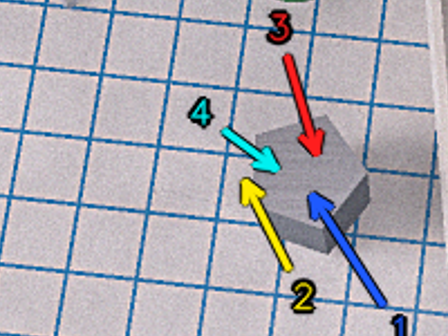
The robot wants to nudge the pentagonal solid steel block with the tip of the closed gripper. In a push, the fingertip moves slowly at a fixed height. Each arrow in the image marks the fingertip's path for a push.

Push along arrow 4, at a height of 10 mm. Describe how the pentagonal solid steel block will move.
It slides along with almost no turn.
